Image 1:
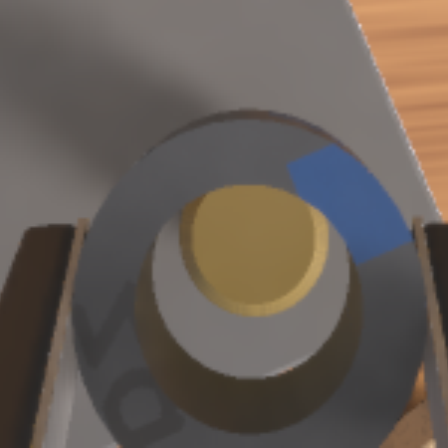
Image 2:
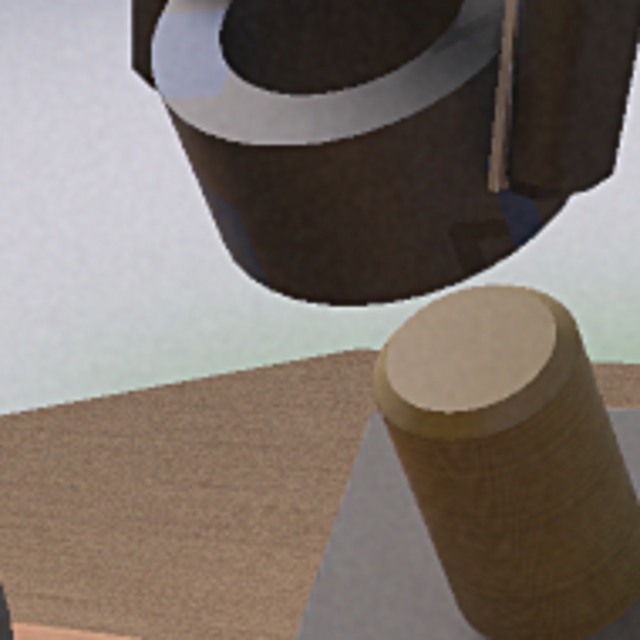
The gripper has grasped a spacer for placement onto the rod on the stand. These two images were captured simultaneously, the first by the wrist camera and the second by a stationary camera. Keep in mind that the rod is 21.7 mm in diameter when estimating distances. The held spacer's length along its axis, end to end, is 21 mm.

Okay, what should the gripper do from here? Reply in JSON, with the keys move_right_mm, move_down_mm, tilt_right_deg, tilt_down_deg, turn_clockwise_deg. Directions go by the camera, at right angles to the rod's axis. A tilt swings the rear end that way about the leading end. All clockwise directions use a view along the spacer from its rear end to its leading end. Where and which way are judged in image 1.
{"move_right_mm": 0.0, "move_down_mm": -0.1, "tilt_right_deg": -1, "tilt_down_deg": 0, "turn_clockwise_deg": 0}
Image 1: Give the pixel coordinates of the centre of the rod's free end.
[253, 237]
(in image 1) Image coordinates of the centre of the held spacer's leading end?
[250, 269]
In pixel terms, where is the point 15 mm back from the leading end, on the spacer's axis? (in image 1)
[249, 294]
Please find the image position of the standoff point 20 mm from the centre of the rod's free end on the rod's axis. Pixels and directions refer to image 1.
[250, 262]
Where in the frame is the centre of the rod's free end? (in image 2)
[470, 347]
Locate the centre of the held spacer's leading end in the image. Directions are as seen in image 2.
[404, 170]
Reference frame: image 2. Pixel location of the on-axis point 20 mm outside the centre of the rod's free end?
[417, 204]
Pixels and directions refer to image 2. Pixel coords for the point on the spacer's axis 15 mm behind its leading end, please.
[360, 54]
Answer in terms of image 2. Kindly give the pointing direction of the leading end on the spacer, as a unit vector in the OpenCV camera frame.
[0.30, 0.71, 0.64]
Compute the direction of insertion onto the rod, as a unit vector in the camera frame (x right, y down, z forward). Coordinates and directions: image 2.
[0.29, 0.71, 0.64]
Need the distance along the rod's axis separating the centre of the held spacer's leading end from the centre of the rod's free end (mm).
24.5
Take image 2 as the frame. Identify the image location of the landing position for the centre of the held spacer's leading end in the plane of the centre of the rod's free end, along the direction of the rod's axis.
[470, 346]
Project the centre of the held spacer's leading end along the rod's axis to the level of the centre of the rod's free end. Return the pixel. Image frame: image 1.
[253, 238]
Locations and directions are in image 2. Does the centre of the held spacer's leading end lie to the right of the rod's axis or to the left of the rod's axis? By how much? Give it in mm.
0.1 mm right
